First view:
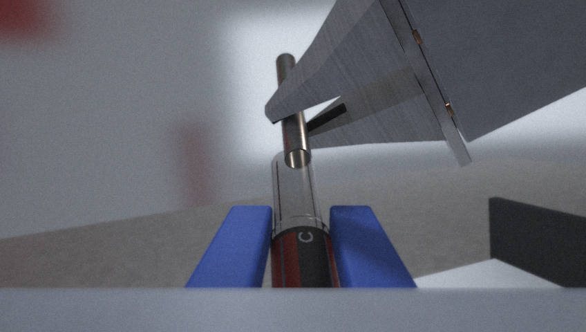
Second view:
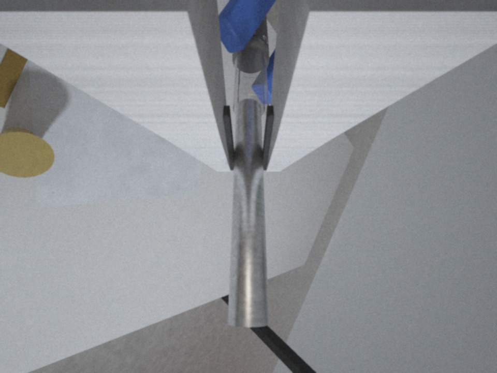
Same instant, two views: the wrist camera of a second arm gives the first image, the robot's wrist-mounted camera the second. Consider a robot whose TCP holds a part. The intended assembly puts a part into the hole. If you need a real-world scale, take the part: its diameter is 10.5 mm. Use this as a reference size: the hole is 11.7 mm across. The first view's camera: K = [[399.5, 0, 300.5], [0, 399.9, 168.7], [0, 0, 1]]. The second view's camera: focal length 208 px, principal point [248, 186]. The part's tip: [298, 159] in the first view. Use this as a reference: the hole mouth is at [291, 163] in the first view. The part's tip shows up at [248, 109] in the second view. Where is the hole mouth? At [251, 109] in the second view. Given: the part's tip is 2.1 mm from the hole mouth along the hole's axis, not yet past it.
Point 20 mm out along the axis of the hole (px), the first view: [288, 131]
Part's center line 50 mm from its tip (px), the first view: [289, 88]
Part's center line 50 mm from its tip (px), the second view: [248, 227]
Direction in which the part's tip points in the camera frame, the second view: [0.00, -0.90, 0.44]
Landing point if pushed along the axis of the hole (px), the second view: [248, 105]
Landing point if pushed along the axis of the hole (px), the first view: [298, 162]
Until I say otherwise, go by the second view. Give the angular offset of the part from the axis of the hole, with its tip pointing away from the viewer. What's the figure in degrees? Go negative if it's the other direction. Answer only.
0
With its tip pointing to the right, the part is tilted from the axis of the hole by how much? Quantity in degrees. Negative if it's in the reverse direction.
0
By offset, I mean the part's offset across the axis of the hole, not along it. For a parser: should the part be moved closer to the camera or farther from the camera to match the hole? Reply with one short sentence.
It should be moved farther from the camera.
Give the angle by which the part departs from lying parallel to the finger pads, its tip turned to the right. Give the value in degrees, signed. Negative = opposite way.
0
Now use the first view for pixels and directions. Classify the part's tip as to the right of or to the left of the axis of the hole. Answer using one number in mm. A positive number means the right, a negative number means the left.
+2.6
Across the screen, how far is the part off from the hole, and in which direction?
2.6 mm to the right
